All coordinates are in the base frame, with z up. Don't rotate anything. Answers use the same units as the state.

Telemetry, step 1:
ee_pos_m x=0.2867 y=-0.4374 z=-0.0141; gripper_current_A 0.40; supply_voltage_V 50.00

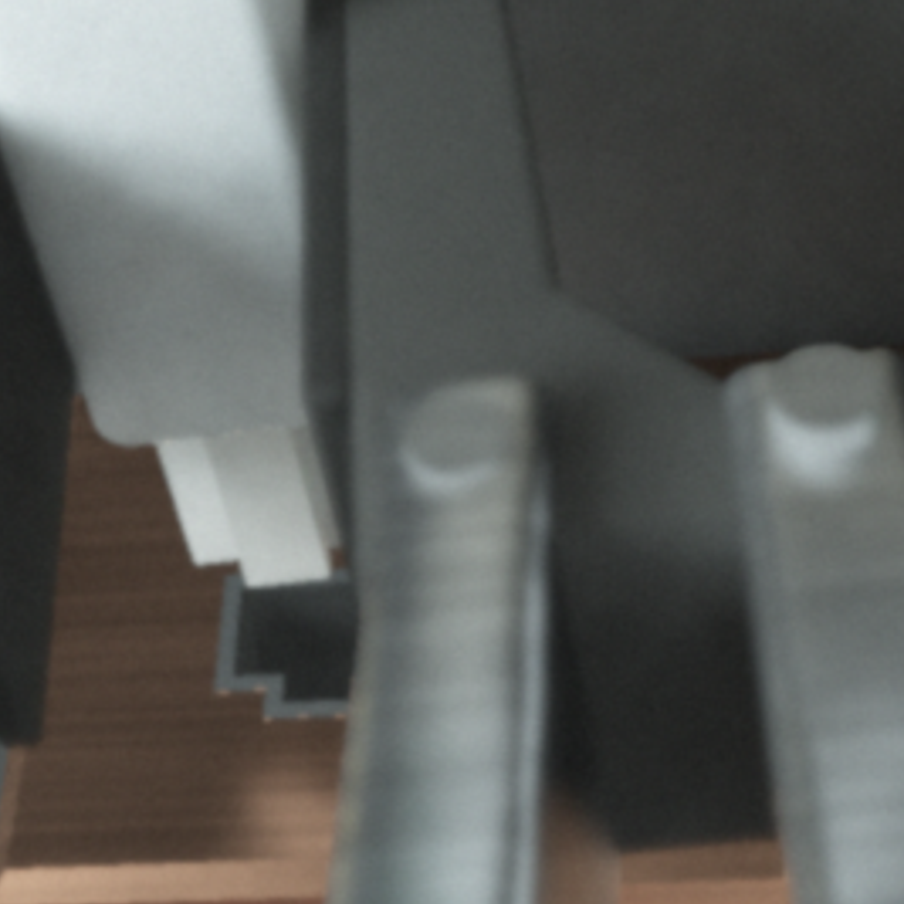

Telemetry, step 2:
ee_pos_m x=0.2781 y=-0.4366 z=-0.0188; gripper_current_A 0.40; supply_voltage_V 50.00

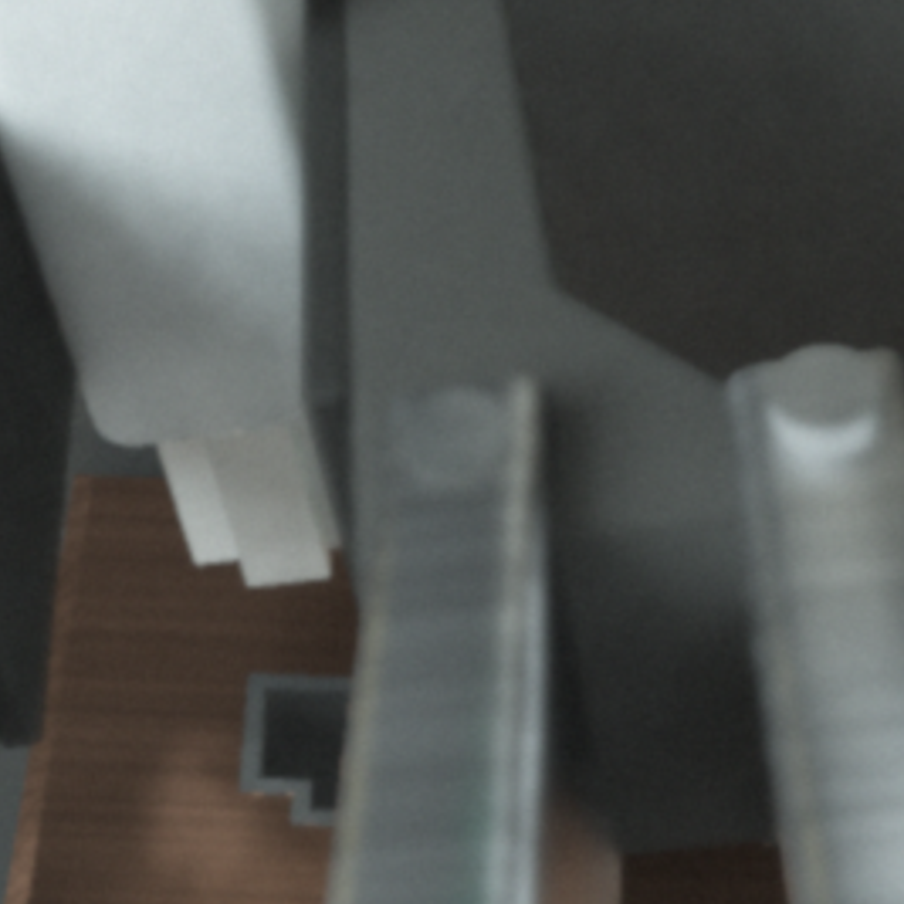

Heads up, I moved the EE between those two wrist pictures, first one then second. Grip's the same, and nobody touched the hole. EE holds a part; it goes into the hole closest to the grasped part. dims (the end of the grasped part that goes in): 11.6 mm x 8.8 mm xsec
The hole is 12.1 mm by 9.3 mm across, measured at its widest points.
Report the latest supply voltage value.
50.00 V
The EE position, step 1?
x=0.2867 y=-0.4374 z=-0.0141
